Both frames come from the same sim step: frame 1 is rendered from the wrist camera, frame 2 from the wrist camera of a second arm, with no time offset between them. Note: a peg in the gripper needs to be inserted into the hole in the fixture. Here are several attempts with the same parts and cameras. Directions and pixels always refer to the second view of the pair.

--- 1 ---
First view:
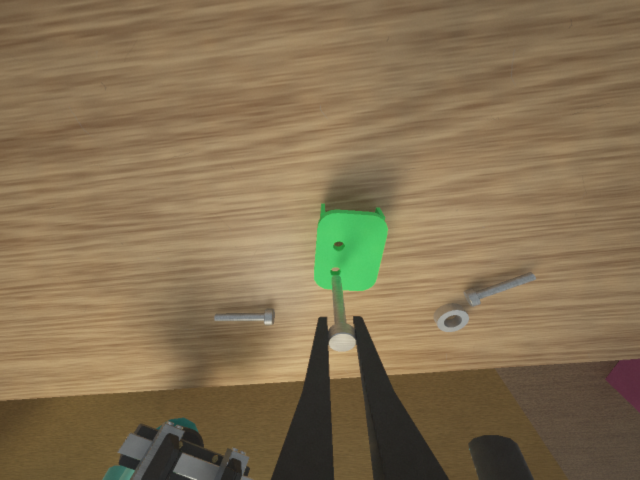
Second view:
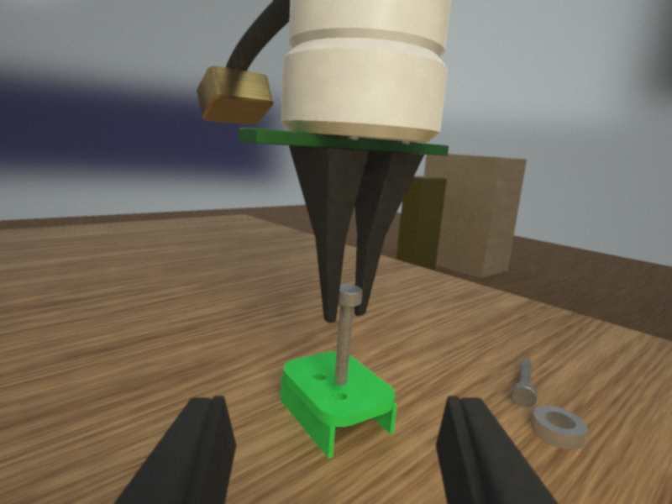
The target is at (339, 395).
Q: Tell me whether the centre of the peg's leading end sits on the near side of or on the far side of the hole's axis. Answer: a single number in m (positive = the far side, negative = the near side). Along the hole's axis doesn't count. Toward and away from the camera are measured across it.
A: 0.0000
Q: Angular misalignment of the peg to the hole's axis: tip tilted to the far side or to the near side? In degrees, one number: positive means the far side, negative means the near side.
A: 0
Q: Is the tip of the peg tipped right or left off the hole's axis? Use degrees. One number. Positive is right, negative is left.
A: 0
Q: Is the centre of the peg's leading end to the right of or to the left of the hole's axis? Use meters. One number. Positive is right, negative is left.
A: 0.0000
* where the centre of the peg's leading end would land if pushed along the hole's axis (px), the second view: (339, 395)
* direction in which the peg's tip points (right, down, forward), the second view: [-0.07, 0.97, 0.24]

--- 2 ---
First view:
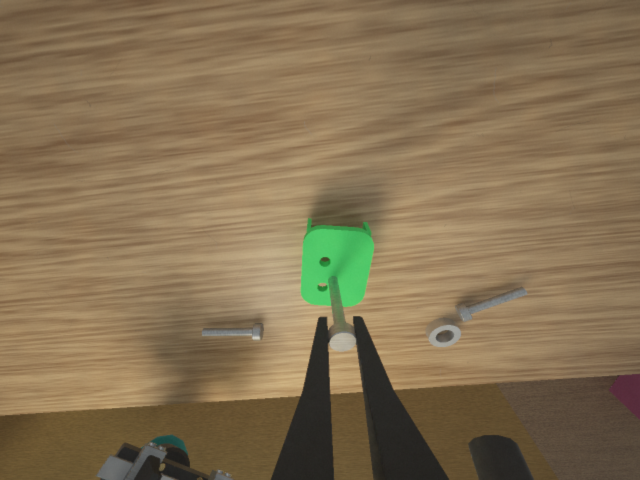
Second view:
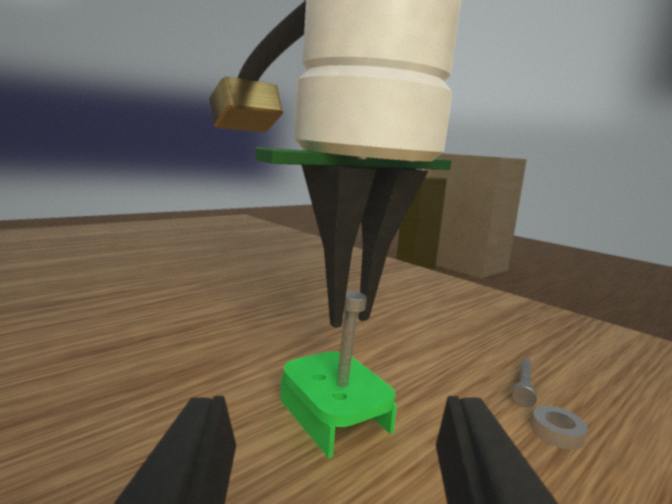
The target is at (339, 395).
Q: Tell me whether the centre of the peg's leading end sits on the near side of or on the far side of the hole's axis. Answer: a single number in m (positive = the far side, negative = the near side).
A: 0.0109
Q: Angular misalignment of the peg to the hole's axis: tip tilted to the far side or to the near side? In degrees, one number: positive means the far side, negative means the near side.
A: -2
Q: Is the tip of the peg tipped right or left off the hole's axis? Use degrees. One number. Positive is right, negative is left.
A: -2
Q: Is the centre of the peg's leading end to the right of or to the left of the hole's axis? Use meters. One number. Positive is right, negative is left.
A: 0.0010
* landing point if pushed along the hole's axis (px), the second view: (342, 385)
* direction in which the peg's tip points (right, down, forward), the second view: [-0.11, 0.97, 0.21]

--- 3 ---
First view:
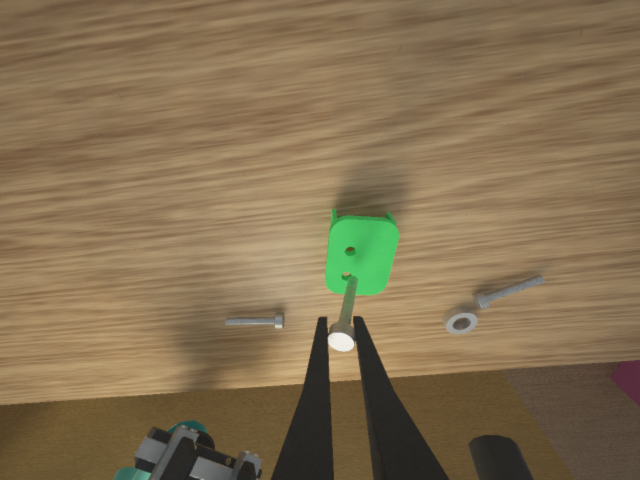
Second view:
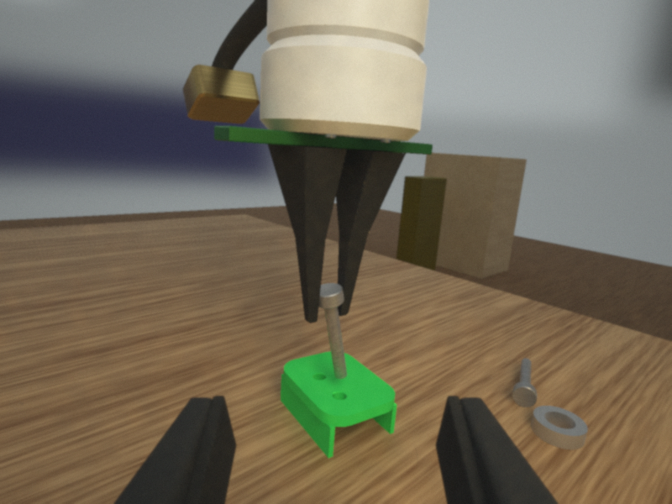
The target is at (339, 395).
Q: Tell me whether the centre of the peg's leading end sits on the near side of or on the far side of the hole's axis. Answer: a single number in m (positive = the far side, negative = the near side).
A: 0.0059
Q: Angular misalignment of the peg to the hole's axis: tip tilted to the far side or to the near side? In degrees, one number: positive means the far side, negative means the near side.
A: 9
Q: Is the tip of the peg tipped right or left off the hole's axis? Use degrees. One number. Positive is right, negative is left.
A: 11
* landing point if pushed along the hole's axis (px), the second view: (339, 390)
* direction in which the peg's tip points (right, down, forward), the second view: [0.13, 0.92, 0.37]

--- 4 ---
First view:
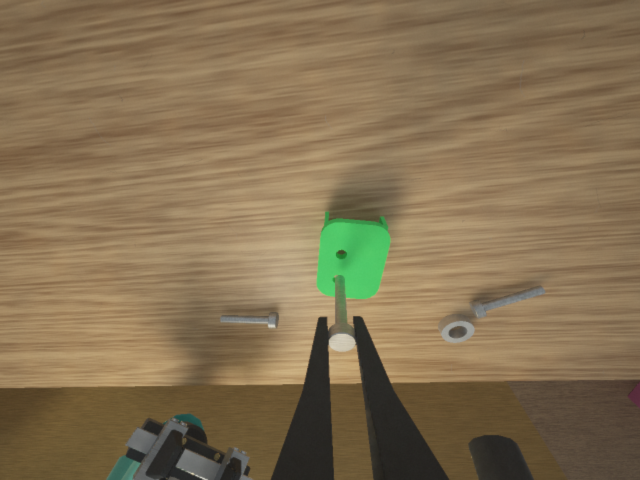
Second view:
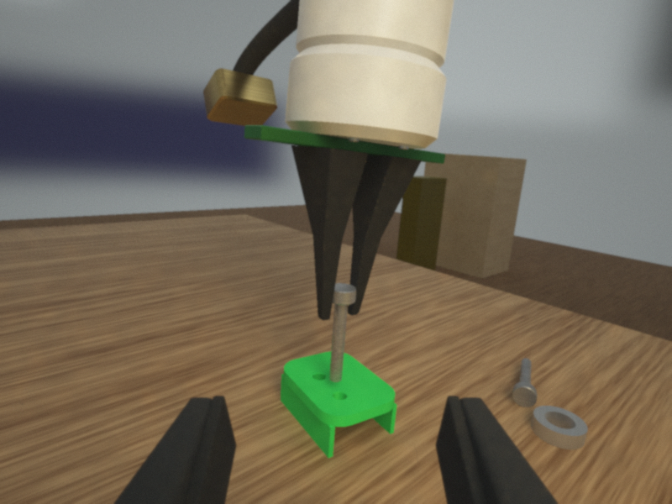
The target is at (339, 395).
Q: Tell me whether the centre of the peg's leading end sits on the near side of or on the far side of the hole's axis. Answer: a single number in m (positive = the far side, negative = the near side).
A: 0.0055
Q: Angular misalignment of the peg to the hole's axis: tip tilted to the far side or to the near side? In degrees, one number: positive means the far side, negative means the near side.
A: 0
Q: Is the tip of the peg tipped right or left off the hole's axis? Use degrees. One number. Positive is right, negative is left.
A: 0
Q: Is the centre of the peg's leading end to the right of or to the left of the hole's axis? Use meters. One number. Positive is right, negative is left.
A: -0.0032
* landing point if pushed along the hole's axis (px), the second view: (334, 389)
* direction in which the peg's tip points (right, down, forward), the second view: [-0.07, 0.97, 0.24]
